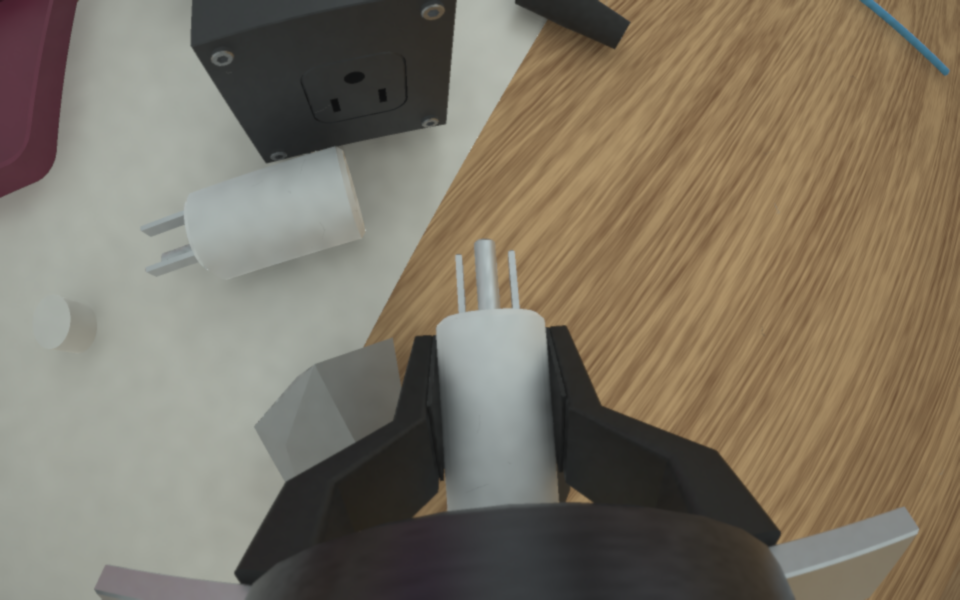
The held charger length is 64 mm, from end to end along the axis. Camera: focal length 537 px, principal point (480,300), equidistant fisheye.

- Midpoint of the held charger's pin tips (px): (484,249)
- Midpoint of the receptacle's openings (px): (356,90)
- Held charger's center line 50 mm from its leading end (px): (500,465)
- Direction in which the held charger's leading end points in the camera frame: [-0.07, -0.97, 0.21]
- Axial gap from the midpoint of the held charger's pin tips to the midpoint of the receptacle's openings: 47.5 mm
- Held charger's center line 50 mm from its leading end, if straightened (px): (536,457)
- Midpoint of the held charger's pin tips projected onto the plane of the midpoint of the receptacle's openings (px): (441,81)

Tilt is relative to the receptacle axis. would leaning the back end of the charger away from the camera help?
yes

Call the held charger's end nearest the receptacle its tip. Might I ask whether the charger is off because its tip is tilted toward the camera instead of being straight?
No

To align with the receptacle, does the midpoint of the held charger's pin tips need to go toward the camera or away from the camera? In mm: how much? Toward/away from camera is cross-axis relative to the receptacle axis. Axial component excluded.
Toward, 5.0 mm

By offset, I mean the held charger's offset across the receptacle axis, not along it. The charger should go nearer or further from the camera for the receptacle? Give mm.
Nearer, 5.0 mm.

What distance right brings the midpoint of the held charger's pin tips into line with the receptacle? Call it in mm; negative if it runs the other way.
-21.8

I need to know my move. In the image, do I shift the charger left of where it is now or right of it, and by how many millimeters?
Left of it, 21.8 mm

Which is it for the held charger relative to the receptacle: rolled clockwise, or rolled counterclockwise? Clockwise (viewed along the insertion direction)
Counterclockwise

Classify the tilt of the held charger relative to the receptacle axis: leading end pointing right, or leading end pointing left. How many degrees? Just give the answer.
Right, 10°
